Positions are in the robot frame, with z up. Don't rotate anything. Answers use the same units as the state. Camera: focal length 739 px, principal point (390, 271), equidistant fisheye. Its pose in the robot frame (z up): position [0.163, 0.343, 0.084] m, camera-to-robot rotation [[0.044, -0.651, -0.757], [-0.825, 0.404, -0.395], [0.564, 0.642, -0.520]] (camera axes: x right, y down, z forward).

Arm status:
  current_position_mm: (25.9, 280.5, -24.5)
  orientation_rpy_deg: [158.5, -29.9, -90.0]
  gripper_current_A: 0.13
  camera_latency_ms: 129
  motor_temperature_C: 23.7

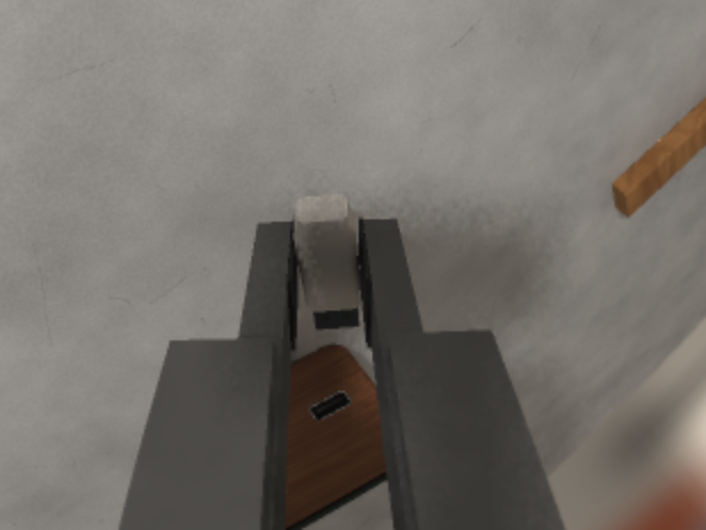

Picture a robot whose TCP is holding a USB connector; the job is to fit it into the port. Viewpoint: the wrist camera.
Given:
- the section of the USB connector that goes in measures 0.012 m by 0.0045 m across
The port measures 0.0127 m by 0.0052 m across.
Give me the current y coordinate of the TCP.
280.5 mm
